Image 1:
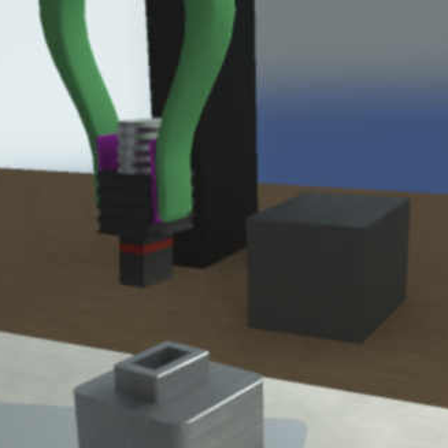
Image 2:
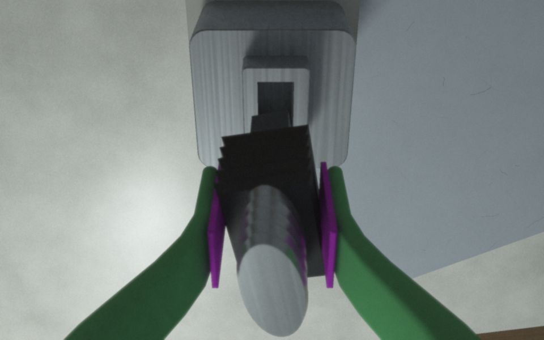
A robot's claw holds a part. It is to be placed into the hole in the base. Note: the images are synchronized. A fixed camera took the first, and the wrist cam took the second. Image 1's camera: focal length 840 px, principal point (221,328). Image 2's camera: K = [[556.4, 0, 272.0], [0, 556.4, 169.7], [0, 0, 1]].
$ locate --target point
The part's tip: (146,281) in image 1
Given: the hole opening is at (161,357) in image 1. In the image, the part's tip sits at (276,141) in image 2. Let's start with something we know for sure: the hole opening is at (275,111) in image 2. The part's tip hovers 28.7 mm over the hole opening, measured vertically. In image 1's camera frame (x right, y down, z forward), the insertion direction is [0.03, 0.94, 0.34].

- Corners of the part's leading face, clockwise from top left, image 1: (120,284), (148,274), (171,278), (143,288)
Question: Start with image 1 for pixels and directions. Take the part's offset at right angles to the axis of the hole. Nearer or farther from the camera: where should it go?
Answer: farther
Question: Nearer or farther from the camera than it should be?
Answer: nearer
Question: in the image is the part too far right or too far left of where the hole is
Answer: too far left
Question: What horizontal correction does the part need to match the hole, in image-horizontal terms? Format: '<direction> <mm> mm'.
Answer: right 3.6 mm
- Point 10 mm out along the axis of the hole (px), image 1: (160,330)
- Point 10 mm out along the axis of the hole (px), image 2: (275,126)
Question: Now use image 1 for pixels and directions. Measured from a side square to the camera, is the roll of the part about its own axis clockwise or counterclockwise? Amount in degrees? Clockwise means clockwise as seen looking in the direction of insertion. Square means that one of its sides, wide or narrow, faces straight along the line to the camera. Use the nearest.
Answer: Clockwise, 33°
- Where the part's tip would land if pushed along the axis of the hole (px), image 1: (151,362)
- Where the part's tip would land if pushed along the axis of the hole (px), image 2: (275,95)
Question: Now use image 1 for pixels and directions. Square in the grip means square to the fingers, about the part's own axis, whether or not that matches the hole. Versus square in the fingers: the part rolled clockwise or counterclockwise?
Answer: Counterclockwise
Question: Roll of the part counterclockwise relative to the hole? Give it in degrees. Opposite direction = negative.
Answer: 10
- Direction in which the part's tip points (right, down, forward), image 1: [-0.03, 0.96, 0.29]
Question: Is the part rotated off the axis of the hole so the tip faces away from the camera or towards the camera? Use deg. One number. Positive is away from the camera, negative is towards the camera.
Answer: -2
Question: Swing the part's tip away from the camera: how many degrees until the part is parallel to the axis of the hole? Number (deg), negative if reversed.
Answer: 2
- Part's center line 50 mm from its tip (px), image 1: (146,124)
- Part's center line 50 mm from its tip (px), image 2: (273,288)
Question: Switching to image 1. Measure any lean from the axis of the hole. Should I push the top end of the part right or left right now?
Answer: Left
